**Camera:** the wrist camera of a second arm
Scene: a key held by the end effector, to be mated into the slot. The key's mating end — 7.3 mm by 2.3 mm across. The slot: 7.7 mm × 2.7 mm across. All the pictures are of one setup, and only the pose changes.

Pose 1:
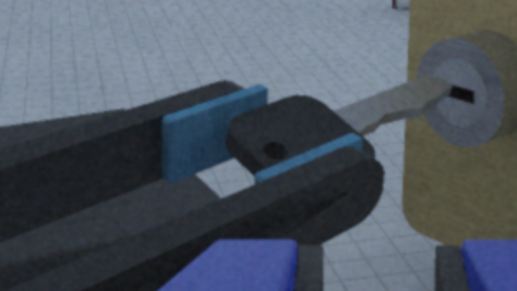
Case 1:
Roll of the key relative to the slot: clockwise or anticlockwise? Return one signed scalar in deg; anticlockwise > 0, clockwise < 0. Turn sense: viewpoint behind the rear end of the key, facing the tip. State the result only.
-21.3

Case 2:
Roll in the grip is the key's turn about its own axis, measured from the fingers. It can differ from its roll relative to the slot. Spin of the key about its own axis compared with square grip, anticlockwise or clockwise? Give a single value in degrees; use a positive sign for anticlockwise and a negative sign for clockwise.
-13.8

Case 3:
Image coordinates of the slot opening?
[458, 93]

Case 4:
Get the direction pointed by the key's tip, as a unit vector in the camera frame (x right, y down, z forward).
[0.70, -0.21, 0.68]

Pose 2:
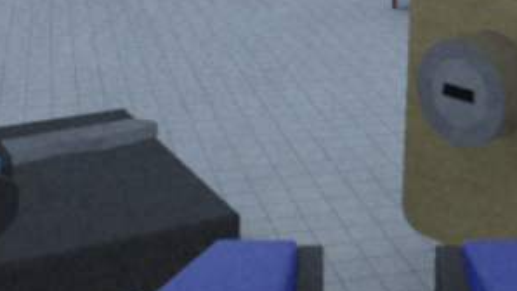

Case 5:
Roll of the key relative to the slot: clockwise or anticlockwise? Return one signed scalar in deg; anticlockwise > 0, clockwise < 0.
-1.0

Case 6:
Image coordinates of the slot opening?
[458, 93]

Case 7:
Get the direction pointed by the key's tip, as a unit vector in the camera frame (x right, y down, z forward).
[0.84, -0.10, 0.53]

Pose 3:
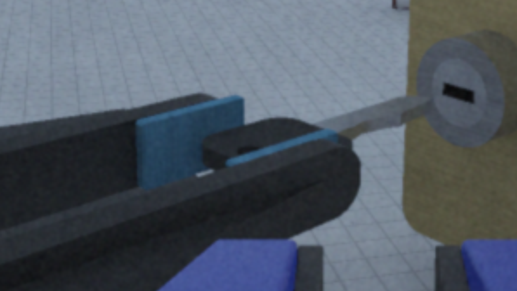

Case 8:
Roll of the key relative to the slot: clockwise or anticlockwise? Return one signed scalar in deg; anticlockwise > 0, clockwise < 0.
0.0

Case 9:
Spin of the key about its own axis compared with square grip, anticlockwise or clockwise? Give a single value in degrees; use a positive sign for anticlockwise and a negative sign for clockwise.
0.0

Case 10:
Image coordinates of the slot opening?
[458, 93]

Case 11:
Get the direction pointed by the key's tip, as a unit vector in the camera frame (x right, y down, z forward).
[0.70, -0.15, 0.70]

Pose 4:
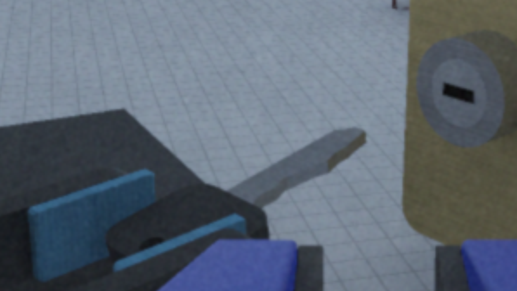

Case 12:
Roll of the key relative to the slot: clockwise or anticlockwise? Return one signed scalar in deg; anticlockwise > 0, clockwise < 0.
0.0

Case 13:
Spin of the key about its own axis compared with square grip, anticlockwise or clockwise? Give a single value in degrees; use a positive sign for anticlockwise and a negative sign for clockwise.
+0.1

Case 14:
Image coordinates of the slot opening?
[458, 93]

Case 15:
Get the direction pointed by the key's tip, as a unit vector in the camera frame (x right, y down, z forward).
[0.70, -0.33, 0.63]

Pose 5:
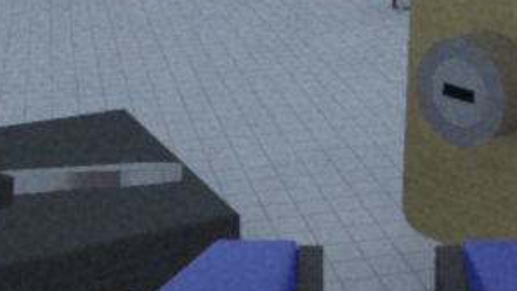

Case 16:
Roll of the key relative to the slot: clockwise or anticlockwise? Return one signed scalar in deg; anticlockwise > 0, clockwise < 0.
+11.8

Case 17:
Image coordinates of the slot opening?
[458, 93]

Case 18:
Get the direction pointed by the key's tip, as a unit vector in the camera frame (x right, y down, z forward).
[0.74, 0.05, 0.67]

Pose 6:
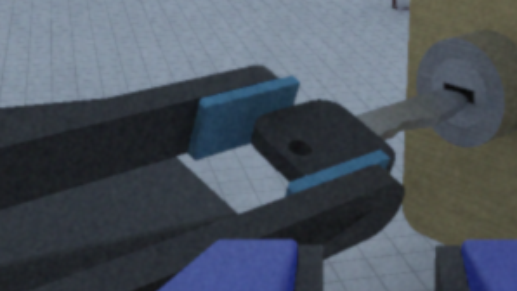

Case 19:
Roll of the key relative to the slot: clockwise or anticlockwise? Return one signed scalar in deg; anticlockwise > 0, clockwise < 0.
-20.1

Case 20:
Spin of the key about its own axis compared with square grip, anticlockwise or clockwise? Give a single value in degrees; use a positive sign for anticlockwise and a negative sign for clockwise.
0.0

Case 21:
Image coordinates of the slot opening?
[458, 93]

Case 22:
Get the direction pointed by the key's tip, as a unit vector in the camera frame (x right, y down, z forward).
[0.70, -0.15, 0.70]

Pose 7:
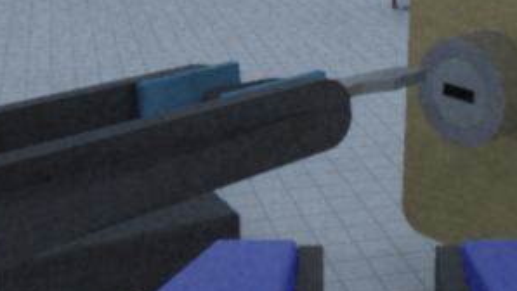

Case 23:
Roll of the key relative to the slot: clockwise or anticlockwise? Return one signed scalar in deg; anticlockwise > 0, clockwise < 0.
+2.3

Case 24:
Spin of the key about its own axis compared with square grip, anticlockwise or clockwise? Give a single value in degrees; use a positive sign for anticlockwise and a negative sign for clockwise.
-6.2

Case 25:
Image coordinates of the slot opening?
[458, 93]

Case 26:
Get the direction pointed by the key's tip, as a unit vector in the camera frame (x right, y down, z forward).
[0.73, -0.10, 0.68]

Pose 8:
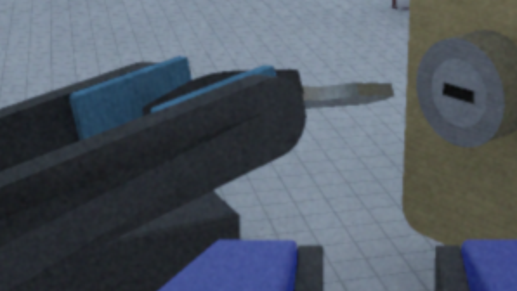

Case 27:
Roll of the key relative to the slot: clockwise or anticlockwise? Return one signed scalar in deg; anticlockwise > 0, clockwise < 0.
+31.2

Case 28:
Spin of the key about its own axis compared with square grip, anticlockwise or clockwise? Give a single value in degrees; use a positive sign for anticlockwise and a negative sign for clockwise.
+22.7

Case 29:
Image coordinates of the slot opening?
[458, 93]

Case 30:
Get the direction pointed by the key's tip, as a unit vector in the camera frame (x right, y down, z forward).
[0.70, 0.02, 0.72]
